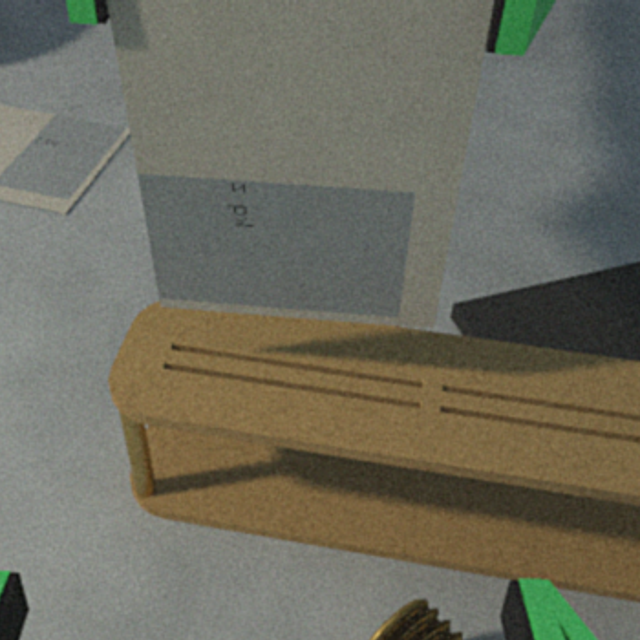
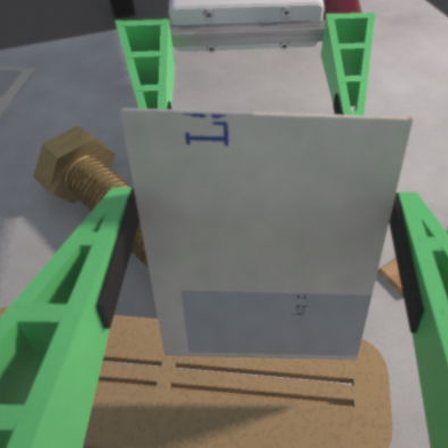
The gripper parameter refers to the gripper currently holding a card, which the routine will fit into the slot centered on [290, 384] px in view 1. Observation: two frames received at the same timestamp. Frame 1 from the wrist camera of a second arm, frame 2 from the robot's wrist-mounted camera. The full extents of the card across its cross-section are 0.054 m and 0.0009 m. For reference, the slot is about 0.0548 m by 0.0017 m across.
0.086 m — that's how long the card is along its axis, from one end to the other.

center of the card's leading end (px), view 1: (295, 316)
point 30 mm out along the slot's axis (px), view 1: (293, 272)
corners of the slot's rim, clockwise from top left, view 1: (168, 362), (418, 401), (417, 407), (166, 368)
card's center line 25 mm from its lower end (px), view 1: (295, 212)
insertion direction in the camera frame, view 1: [-0.02, 0.64, 0.77]
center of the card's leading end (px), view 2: (261, 356)
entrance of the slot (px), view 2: (263, 373)
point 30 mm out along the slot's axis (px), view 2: (262, 322)
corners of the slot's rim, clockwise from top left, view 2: (177, 363), (350, 378), (351, 384), (176, 368)
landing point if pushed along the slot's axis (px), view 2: (261, 383)
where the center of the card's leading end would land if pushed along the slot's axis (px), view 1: (294, 375)
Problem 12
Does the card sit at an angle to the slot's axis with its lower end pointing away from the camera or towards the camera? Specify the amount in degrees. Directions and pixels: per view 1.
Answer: 2.2° away
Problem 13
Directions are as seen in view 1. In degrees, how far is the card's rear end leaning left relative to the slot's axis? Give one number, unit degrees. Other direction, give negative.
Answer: 1.3
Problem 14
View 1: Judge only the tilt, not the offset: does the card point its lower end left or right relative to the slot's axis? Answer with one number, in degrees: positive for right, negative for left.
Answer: 1.3
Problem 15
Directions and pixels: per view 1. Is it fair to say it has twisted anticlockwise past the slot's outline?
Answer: Yes
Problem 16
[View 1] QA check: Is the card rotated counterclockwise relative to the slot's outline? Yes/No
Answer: Yes
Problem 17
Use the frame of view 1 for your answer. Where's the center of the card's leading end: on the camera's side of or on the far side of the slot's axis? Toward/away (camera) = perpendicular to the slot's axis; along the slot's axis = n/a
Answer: far side
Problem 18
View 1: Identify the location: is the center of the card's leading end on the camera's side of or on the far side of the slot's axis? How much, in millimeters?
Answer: 2.8 mm to the far side
